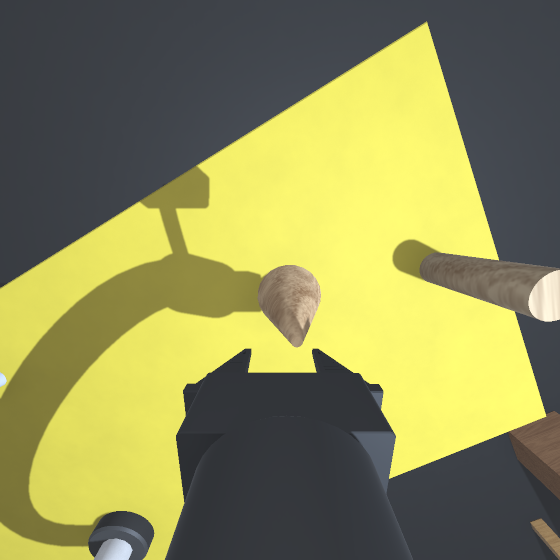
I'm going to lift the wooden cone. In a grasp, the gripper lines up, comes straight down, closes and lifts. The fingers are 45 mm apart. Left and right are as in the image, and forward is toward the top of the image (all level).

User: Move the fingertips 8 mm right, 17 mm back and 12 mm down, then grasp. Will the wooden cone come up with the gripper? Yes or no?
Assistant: No
